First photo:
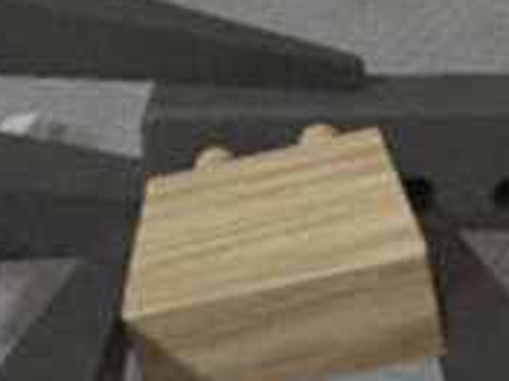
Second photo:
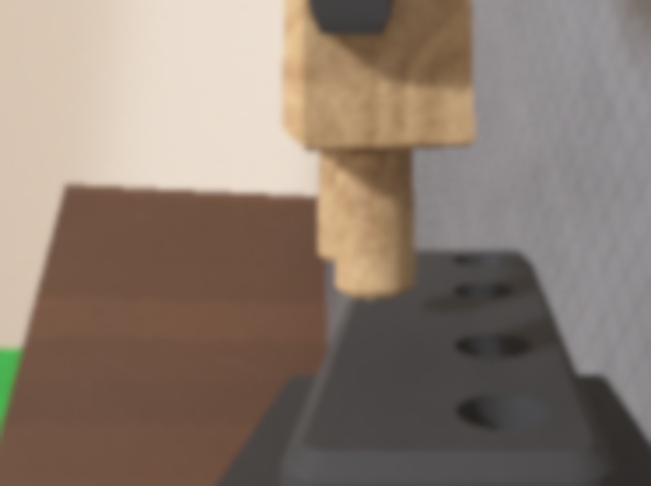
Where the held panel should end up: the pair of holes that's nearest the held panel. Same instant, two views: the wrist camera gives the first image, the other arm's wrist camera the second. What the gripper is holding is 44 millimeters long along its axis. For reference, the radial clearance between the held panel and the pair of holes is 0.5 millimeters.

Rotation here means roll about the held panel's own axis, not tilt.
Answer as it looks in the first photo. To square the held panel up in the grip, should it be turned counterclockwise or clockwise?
Clockwise
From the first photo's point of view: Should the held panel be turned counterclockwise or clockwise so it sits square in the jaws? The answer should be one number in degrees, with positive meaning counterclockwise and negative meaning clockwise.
-12
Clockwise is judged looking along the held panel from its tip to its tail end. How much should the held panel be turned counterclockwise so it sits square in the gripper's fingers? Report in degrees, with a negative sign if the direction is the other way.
12
